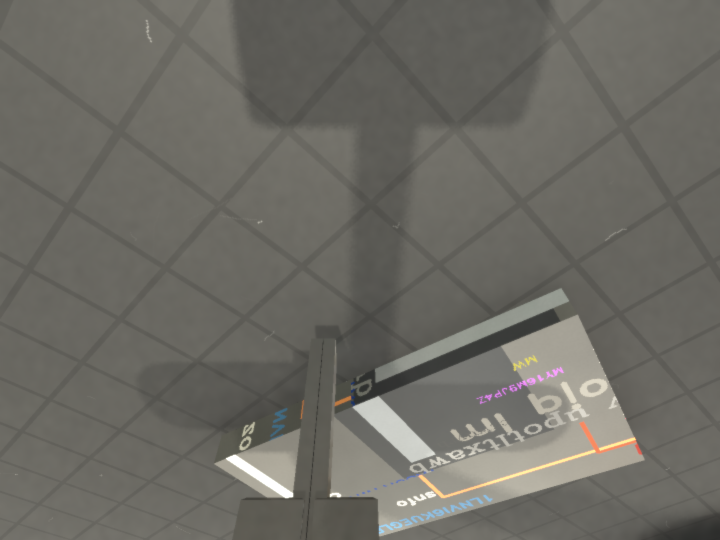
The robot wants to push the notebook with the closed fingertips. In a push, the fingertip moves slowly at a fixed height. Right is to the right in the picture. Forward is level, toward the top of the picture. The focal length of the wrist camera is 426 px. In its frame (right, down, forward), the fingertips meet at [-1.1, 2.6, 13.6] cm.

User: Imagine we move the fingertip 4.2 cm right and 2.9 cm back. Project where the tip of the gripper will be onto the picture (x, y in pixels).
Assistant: [445, 405]

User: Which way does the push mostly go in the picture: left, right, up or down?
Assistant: right

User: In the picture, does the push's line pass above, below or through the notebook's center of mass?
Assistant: Above it

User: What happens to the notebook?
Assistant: It slides, and turns clockwise by about 15° (seen from above).

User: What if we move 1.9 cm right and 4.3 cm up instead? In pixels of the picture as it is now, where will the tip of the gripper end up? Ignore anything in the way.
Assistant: [394, 483]

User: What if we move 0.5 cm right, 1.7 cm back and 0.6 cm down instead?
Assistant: [341, 371]

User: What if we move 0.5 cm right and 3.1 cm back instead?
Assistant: [343, 409]
